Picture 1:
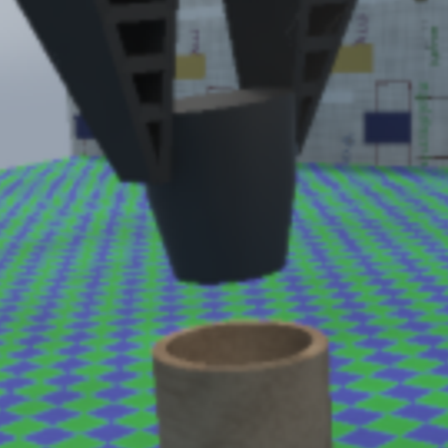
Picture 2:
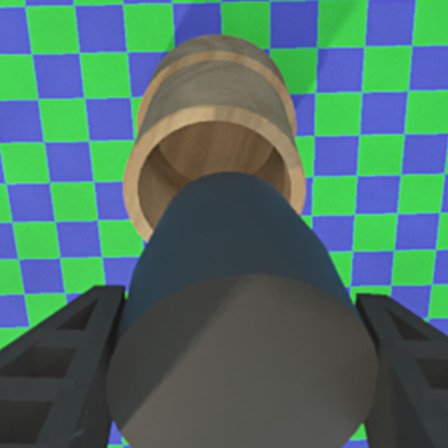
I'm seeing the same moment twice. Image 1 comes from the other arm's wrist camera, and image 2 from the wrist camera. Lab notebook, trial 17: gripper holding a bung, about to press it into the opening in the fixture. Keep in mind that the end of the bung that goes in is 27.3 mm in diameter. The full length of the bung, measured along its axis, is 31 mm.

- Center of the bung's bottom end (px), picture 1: x=229, y=269
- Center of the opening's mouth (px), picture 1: x=239, y=342
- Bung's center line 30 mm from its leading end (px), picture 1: x=212, y=105
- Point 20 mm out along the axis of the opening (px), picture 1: x=232, y=239
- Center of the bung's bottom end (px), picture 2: x=227, y=231
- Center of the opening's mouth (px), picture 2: x=214, y=192
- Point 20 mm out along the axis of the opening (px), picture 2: x=212, y=255
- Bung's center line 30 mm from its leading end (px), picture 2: x=243, y=382
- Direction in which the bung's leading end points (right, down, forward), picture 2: [-0.06, -0.34, 0.94]
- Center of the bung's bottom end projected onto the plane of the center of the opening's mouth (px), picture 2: x=226, y=187
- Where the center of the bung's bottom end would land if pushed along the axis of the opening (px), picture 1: x=234, y=346

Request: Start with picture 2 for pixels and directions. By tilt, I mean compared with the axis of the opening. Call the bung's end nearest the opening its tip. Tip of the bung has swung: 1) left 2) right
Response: 1

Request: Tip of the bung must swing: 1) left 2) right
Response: 2

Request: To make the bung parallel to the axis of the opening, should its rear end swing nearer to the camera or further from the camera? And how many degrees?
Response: Nearer, 1°

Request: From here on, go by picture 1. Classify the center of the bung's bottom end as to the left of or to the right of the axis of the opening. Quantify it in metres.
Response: Left, 0.0009 m
